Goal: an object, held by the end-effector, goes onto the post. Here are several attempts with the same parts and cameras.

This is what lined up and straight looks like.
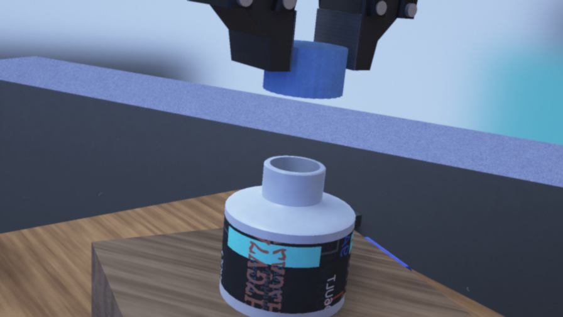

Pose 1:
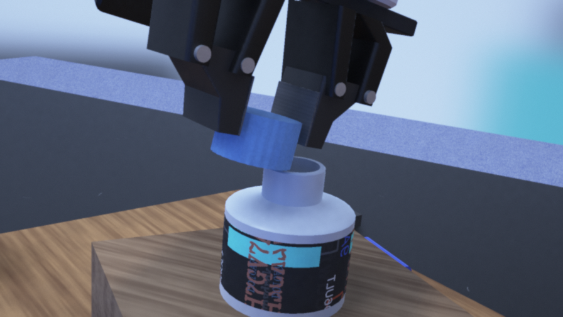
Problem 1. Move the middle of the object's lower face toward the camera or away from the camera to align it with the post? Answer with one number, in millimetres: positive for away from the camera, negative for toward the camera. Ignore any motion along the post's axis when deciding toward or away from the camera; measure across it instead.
10.9
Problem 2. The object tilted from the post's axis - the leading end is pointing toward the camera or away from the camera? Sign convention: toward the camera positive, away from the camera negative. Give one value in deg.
8
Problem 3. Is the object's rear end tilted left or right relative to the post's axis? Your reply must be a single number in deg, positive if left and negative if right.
-9
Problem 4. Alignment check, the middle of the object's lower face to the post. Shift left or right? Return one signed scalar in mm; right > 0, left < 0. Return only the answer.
15.2
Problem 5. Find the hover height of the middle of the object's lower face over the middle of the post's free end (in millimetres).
4.0

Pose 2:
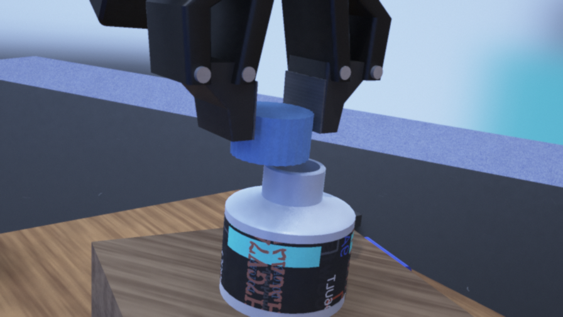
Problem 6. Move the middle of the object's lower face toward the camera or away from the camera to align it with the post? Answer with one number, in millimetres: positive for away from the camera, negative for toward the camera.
3.9
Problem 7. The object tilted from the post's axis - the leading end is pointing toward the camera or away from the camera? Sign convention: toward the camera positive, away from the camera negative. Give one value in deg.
0
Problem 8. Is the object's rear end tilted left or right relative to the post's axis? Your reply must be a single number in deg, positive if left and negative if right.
0
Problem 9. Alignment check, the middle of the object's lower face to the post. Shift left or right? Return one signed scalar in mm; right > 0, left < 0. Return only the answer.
9.1
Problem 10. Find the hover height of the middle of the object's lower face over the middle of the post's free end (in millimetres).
4.0

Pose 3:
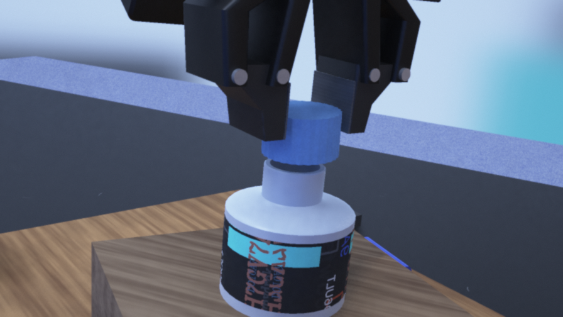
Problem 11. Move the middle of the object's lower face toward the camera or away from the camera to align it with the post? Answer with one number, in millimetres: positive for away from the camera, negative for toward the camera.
-1.3
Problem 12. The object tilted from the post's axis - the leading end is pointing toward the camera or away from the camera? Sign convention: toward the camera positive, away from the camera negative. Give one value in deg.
-2
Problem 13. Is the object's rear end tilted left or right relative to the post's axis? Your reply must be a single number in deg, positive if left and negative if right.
3
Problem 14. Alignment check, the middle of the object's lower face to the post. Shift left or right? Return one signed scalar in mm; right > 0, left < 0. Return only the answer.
-1.3
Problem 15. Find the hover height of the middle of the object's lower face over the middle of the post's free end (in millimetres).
4.1
